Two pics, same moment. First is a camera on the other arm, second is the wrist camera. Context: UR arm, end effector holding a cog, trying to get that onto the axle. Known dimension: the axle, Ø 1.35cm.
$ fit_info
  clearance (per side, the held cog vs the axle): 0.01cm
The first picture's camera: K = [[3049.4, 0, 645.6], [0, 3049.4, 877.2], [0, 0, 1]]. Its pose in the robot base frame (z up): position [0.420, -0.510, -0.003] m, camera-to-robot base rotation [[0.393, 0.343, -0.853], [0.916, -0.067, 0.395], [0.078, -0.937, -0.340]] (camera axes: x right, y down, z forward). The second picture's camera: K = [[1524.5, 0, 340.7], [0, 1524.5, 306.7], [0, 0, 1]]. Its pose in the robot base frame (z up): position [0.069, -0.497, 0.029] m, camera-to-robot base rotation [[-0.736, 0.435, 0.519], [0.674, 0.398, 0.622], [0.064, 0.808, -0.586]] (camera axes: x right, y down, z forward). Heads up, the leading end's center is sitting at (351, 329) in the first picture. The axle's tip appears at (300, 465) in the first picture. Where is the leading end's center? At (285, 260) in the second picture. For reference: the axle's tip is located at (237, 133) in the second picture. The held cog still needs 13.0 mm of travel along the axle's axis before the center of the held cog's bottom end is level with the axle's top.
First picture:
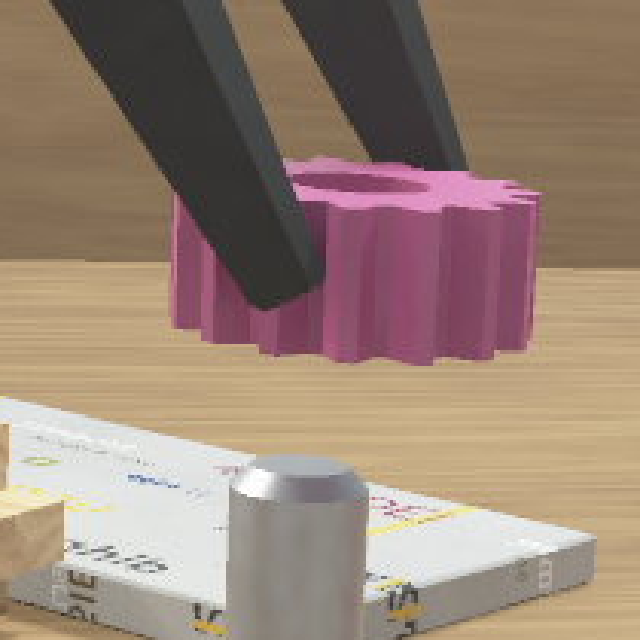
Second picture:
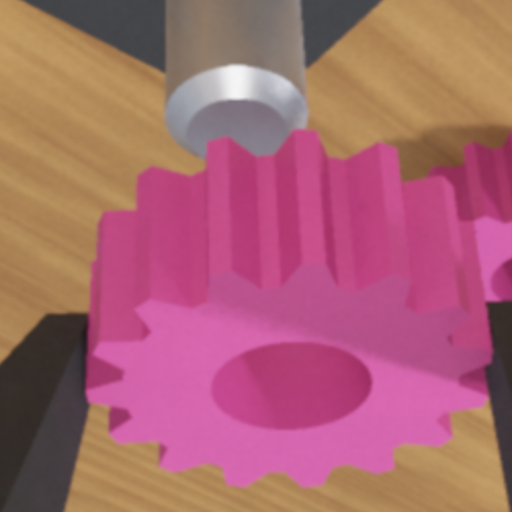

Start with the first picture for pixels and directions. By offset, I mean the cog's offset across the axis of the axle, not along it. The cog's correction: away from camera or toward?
Toward the camera.
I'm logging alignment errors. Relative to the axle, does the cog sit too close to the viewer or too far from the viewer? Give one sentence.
It sits too far from the viewer.
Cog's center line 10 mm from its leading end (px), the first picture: (355, 223)
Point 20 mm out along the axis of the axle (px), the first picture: (308, 256)
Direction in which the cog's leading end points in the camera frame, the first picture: [-0.08, 0.94, 0.34]
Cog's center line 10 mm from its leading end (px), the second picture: (289, 351)
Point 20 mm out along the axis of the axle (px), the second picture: (242, 305)
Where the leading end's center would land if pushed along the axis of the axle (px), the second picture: (279, 152)
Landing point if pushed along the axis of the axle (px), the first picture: (345, 463)
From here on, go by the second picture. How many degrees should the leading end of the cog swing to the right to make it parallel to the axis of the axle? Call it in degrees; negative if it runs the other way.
0
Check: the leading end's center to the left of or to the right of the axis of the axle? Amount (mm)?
Right, 3.9 mm
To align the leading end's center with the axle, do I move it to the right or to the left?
Left
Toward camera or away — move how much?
2.9 mm toward the camera.
